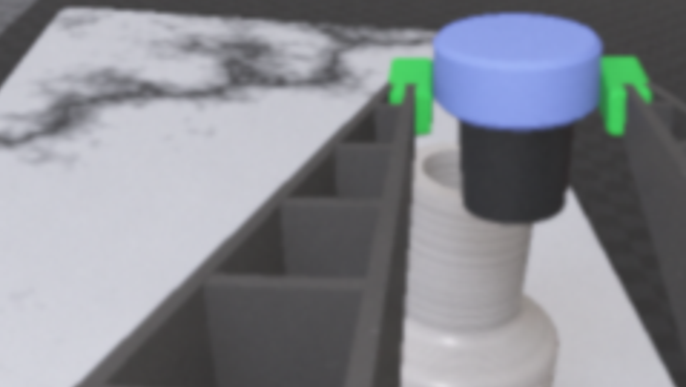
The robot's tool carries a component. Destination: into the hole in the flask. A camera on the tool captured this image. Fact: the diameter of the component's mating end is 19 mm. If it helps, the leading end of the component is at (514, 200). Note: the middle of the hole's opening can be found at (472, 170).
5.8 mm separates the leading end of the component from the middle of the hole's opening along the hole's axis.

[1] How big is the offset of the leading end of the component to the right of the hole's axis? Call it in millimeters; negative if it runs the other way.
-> 8.0
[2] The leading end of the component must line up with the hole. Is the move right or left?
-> left
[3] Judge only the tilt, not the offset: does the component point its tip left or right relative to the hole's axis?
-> right
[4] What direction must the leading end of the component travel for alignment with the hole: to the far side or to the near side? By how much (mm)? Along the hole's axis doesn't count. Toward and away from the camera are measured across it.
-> 22.1 mm to the far side
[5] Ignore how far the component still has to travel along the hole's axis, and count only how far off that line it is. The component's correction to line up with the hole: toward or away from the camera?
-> Away
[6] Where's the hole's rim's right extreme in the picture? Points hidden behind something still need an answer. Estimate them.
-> (523, 176)
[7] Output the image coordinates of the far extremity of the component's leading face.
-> (515, 178)
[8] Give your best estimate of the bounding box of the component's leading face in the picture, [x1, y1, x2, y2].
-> [461, 178, 566, 225]
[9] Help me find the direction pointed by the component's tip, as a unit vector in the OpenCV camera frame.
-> [0.00, 0.97, 0.26]
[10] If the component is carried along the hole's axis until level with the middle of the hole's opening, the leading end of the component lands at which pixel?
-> (509, 230)
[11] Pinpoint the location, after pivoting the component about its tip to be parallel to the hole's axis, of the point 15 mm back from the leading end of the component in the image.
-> (525, 118)
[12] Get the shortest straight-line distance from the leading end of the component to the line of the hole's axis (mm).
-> 23.5
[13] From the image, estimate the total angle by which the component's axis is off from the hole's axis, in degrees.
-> 6
